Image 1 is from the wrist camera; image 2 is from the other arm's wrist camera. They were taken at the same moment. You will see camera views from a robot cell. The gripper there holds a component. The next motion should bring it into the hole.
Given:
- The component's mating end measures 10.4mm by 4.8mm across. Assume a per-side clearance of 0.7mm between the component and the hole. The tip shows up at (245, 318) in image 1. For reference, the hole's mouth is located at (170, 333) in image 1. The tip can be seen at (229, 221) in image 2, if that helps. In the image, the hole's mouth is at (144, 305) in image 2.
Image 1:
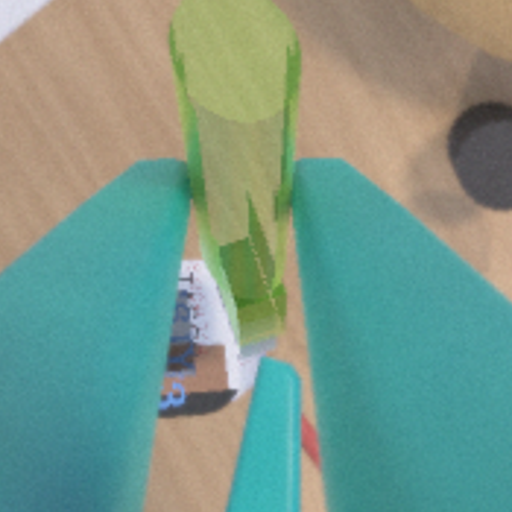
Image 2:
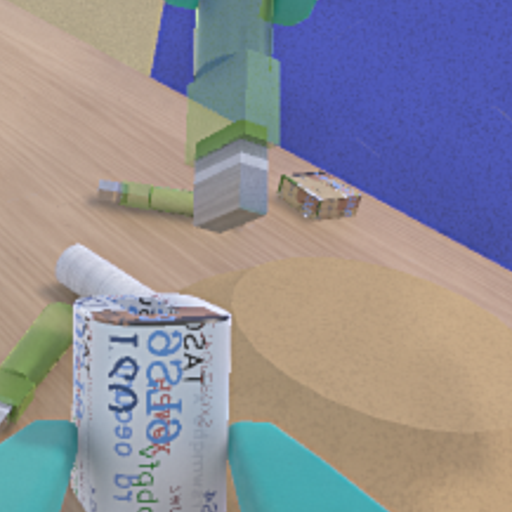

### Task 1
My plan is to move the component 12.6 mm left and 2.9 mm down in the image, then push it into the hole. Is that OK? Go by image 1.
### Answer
Not yet. Swing the component's back end 7° left and 23° down in the image, pivoting on its tip. Roll it 14° clockwise, as seen from its back end. Then make that move, and push it straight in.

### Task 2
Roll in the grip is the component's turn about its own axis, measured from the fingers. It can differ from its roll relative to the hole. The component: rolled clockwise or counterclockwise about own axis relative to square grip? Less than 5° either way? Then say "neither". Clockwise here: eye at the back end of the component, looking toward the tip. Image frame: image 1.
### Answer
Counterclockwise

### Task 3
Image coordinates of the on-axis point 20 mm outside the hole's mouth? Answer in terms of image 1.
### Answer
(137, 344)

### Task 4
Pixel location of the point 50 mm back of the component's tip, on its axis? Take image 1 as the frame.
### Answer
(237, 132)

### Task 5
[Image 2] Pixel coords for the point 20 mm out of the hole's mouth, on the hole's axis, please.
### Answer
(145, 156)

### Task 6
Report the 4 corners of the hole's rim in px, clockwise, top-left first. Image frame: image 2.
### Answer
(109, 299), (151, 297), (181, 313), (136, 315)

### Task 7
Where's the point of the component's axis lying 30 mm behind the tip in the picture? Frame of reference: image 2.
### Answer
(233, 30)

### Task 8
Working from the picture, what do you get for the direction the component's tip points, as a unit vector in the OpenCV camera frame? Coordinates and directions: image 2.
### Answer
[-0.07, 0.95, -0.30]

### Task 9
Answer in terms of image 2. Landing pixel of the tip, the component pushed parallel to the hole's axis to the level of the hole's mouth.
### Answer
(227, 300)

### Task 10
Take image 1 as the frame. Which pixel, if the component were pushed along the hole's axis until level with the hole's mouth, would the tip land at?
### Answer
(257, 314)

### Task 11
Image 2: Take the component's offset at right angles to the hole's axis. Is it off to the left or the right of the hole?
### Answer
right

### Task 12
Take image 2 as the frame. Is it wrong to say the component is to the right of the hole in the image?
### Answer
No
